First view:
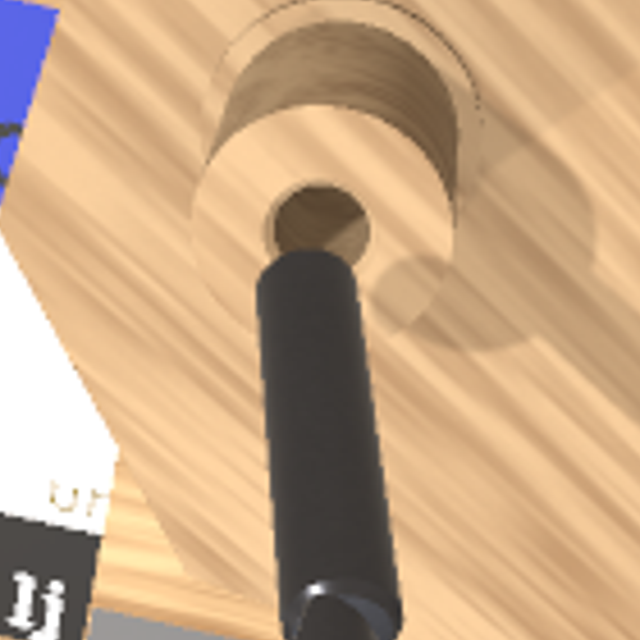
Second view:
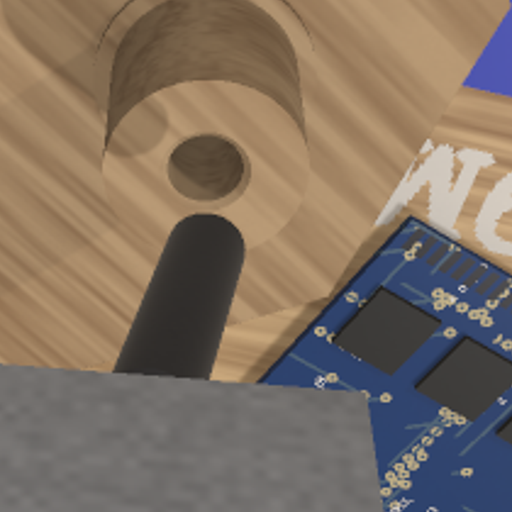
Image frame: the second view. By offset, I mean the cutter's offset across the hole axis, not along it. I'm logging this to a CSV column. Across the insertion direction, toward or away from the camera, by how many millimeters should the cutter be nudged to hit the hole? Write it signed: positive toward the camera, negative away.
1.2

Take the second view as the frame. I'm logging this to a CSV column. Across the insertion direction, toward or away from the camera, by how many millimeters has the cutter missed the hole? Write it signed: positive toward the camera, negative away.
-1.2

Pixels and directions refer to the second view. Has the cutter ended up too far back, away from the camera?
Yes

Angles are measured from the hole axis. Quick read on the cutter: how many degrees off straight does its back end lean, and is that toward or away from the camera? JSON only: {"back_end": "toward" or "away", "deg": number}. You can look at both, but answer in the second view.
{"back_end": "toward", "deg": 11}

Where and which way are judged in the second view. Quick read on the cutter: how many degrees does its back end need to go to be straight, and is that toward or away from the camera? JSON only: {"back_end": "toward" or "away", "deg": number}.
{"back_end": "away", "deg": 11}

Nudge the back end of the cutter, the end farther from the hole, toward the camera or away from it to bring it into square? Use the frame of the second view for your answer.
Away from it

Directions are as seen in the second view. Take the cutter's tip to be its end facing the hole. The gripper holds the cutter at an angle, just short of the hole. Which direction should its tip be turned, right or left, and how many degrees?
Left, 8 degrees
